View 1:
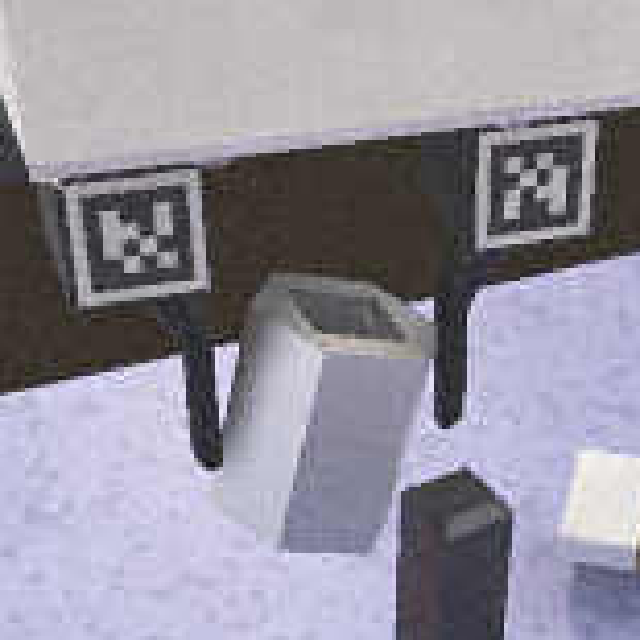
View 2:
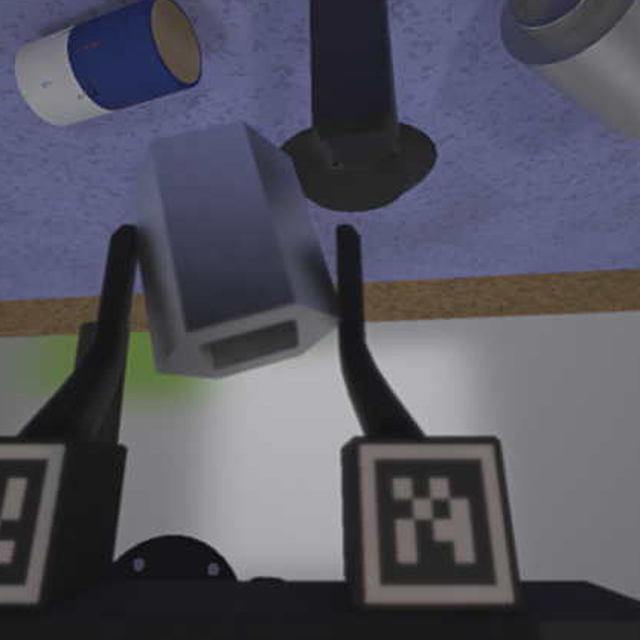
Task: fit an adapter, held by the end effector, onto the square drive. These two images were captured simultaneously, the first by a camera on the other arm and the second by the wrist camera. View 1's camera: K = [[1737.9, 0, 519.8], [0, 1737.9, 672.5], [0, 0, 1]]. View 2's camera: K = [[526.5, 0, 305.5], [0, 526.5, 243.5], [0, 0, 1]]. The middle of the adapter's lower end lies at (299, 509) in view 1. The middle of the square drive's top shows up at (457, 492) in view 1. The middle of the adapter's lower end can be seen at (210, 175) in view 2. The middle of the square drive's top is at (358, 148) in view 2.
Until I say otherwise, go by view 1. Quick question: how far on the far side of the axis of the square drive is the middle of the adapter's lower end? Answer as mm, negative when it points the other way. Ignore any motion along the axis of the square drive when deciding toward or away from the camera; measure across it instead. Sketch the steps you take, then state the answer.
View 1: leading end at (299, 509), square drive at (457, 492)
View 2: leading end at (210, 175), square drive at (358, 148)
Let g be the gap along the axis, d the offset away from view 1's camera, and s the offset to the right in view 1
s ≈ -22.3 mm
In view 1 it looks -3.7 mm out along the axis: 0.78 g + 0.62 d + 0.03 s = -3.7
In view 2 it looks 2.5 mm out along the axis: 0.86 g - 0.47 d + 0.22 s = 2.5
Solving: g = 3.5 mm, d = -9.3 mm
Answer: -9.3

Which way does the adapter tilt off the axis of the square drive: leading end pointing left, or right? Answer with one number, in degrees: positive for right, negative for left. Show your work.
Leading end at (299, 509)
20 mm back along its center line: (331, 381)
If it were straight, that would be at (297, 390)
The difference has a component of 33.0 px right
At about 7.61 px/mm, that's 33.0 / 7.61 = 4.3 mm
Its tail end leans asin(4.3 / 20) = 12° that way, so its leading end points left
Answer: -12

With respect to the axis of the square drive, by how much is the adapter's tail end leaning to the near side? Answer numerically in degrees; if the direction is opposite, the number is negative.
-11

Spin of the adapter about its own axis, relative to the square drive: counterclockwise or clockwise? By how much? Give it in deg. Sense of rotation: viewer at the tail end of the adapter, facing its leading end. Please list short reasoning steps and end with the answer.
Across its leading end, its midline runs from (212, 504) to (383, 513)
Matched to the square drive, that would run from (221, 518) to (373, 501)
So it's rolled about 16° clockwise
Answer: Clockwise, 16°

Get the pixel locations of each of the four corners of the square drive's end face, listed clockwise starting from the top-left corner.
(407, 484), (466, 462), (507, 500), (448, 524)

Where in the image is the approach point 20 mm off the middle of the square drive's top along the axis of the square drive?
(464, 378)

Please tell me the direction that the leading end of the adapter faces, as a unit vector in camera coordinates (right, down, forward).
[-0.28, 0.81, 0.52]

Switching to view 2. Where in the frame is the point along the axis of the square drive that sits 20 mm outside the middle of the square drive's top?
(364, 265)

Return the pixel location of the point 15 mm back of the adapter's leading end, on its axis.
(230, 254)

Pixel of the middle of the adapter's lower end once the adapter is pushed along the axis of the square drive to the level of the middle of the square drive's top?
(211, 156)

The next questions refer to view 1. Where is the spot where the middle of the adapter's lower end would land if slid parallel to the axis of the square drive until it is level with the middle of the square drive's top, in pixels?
(300, 529)

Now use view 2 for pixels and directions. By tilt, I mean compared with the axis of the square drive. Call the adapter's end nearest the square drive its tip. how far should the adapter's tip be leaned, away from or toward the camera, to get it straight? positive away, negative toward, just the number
-7°

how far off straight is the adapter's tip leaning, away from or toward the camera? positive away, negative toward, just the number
+7°
